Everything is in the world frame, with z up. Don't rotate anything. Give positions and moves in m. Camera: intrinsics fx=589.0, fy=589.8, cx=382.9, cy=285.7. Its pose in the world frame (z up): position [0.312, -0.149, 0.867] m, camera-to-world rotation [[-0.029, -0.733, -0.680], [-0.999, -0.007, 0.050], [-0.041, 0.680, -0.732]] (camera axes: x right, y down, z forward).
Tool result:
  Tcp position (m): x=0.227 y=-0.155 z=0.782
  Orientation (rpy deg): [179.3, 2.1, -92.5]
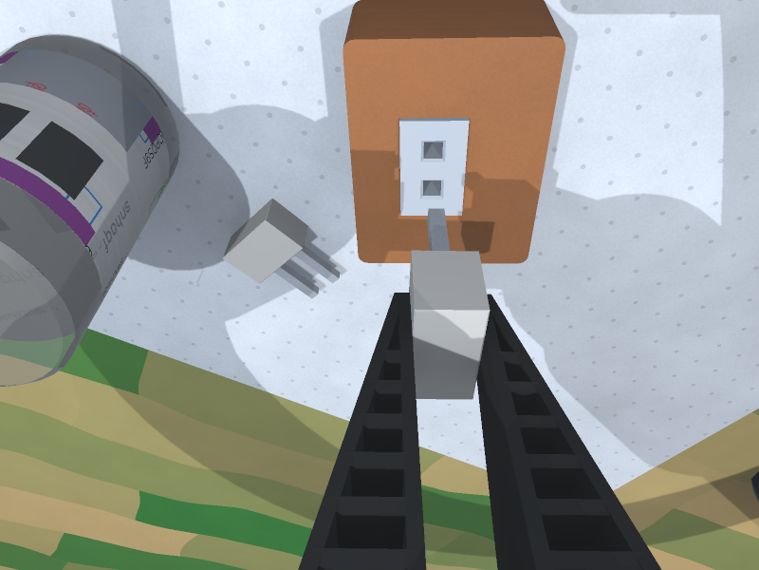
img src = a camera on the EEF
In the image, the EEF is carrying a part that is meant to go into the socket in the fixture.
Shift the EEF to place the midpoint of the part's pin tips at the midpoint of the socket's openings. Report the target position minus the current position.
x=-0.002 y=0.000 z=-0.032

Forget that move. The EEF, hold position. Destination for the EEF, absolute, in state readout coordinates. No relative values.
x=0.227 y=-0.155 z=0.782
